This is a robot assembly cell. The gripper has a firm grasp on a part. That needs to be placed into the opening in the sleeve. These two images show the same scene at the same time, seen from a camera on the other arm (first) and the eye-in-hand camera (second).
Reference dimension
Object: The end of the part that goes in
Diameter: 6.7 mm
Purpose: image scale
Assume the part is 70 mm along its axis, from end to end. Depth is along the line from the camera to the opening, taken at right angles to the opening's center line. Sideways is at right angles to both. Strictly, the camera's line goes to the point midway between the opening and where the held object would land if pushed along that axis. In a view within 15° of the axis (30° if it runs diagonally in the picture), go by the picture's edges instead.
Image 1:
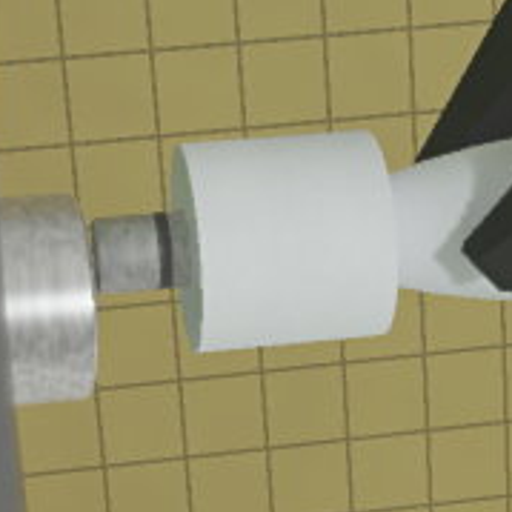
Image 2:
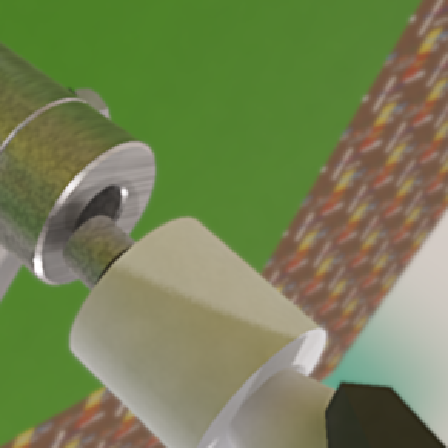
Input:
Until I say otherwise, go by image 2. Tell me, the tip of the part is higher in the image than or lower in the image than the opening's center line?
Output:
Lower
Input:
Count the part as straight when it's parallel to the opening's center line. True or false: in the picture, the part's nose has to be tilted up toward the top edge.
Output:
False
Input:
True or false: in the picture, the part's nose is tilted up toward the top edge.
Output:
True
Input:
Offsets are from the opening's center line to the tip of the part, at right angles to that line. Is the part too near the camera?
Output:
Yes
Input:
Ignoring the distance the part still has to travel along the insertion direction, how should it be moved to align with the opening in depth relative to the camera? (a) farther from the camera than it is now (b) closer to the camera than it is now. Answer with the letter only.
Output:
a
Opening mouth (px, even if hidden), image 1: (80, 295)
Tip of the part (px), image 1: (95, 256)
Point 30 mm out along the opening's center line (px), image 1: (405, 268)
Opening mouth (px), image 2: (99, 216)
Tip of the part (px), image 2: (85, 239)
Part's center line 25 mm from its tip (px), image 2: (262, 404)
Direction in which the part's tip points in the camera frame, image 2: [-0.66, -0.60, 0.46]
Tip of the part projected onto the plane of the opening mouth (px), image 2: (75, 232)
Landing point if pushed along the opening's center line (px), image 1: (79, 257)
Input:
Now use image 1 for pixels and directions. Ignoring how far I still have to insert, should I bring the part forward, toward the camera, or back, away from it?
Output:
I should bring it back.
